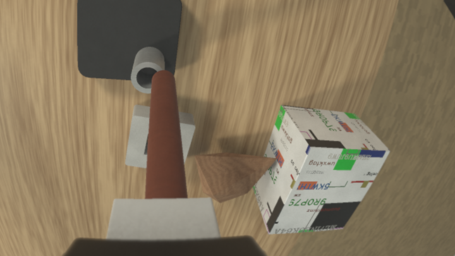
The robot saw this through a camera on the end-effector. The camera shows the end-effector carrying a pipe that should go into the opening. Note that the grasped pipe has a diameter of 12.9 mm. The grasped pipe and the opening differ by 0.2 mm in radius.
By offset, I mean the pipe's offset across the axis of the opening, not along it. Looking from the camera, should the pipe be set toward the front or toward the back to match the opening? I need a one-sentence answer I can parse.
It should be set toward the back.
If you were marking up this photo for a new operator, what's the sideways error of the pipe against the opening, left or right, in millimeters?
Right, 9 mm
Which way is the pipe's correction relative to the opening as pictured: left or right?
Left
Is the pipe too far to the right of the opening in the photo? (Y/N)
Y
